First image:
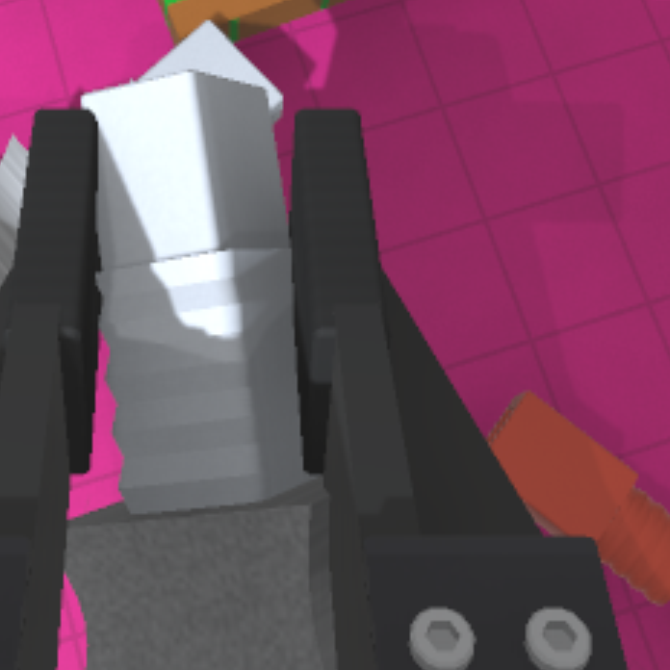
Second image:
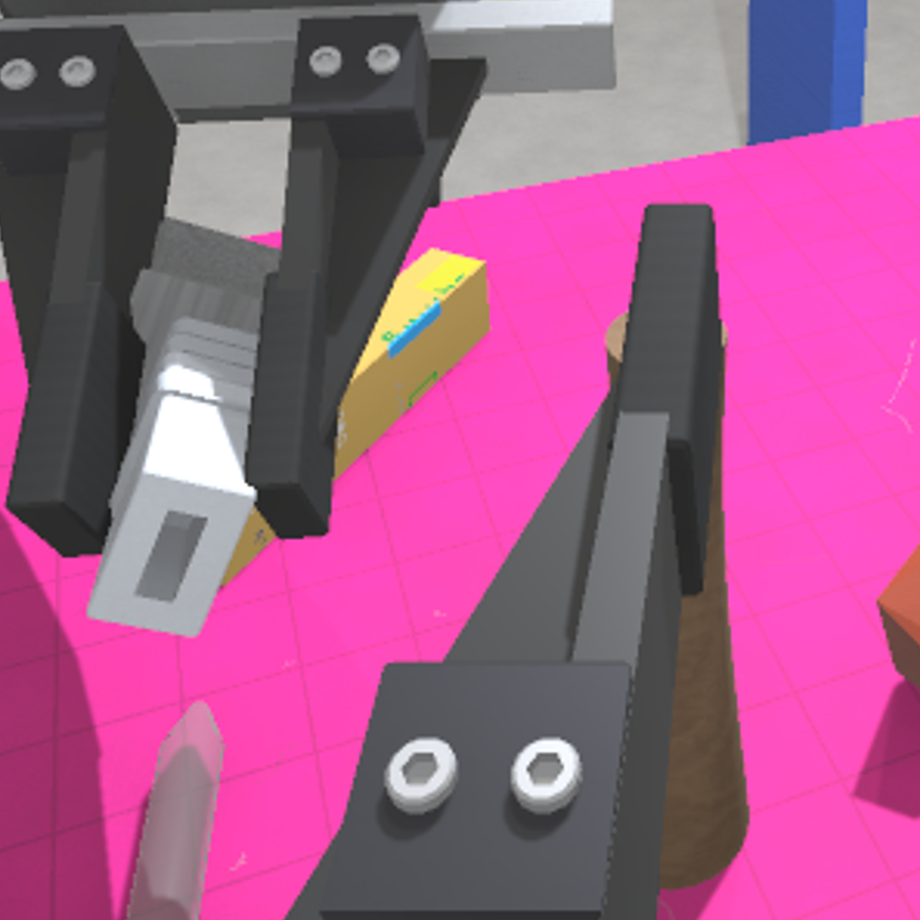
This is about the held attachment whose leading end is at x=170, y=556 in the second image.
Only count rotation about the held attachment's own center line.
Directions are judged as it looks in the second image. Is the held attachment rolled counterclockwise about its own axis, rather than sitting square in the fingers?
No
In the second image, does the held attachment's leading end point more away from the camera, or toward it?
Toward
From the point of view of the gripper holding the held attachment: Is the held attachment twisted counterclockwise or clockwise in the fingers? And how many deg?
Counterclockwise, 25 deg
